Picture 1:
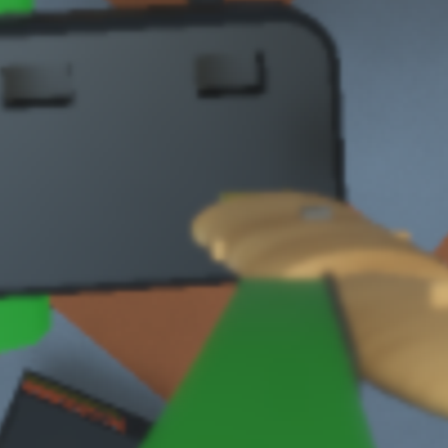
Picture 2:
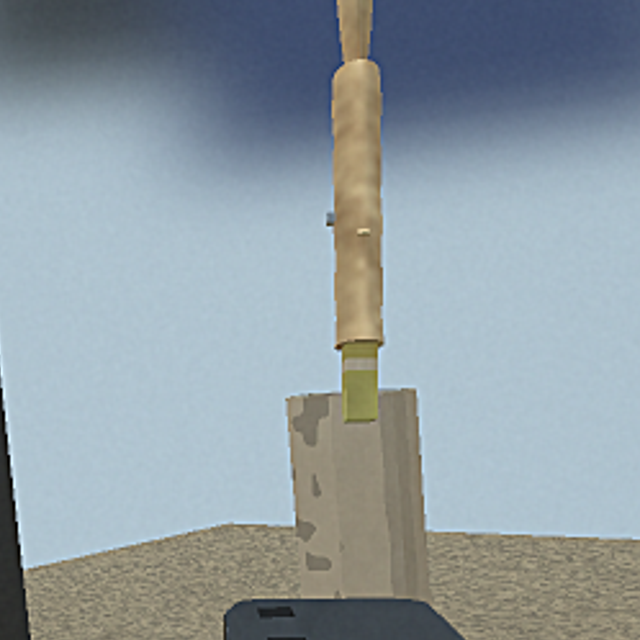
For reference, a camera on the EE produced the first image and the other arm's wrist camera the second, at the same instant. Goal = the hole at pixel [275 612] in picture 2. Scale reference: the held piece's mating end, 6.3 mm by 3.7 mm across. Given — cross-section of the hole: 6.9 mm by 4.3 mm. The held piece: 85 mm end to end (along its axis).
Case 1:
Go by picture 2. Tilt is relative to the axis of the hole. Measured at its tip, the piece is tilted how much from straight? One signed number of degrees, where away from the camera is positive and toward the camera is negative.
-6°

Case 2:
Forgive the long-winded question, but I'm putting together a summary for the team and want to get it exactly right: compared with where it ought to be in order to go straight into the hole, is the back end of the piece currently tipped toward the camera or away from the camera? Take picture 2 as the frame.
Away

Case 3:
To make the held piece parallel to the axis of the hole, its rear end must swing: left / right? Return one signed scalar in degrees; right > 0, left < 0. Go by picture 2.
1

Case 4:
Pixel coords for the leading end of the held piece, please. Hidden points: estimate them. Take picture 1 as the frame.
(256, 212)

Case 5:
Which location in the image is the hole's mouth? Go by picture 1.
(230, 75)

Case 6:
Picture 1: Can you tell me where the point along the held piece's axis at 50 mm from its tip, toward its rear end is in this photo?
(400, 310)

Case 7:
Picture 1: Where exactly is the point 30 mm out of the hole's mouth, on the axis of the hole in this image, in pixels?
(261, 109)

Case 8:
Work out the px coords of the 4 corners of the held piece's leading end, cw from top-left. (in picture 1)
(220, 192), (290, 190), (291, 232), (221, 234)

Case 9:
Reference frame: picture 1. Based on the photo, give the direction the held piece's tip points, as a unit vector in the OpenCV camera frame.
[-0.15, -0.05, 0.99]

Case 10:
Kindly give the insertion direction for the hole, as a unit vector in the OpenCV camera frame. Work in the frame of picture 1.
[-0.05, -0.07, 1.00]

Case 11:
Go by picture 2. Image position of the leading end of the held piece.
(360, 421)

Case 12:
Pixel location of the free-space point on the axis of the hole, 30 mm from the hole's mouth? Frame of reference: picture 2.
(277, 364)

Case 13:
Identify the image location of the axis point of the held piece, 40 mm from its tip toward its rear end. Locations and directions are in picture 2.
(356, 80)

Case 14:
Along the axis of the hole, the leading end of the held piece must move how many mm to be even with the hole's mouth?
23.3 mm

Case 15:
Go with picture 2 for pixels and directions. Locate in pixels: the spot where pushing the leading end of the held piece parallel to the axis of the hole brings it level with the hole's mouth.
(356, 612)

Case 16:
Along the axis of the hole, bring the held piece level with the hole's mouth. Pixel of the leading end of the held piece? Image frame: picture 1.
(232, 175)

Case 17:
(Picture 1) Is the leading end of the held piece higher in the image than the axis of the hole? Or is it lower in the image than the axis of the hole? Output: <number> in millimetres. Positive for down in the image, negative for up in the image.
9.9

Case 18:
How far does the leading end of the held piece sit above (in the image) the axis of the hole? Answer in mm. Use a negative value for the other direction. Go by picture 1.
-9.9
